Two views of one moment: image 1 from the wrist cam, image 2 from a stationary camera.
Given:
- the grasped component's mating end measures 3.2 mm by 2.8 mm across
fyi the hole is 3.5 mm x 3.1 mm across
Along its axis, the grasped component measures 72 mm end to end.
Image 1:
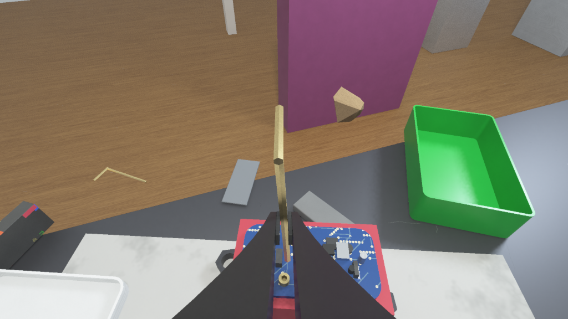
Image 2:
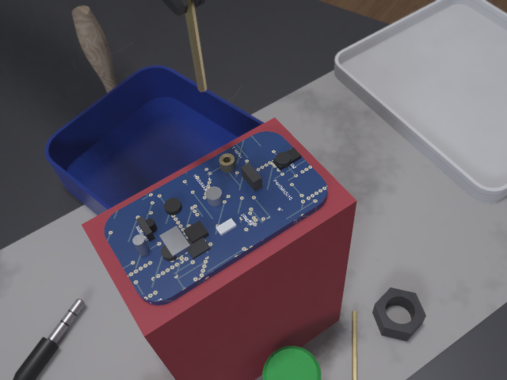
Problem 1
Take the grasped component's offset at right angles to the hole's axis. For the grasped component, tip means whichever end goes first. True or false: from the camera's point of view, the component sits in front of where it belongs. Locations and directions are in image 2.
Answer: False

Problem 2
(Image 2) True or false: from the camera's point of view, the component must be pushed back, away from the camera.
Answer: False

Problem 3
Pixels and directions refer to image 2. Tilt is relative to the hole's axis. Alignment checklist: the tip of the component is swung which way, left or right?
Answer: left

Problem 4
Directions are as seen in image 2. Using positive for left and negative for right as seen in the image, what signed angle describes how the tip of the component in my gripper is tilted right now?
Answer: 2°

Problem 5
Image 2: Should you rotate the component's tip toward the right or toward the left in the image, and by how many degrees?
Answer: Toward the right, 2°

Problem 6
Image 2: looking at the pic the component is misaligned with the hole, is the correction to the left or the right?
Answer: to the right

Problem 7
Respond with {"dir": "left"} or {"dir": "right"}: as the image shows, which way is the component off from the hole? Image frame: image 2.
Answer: {"dir": "left"}
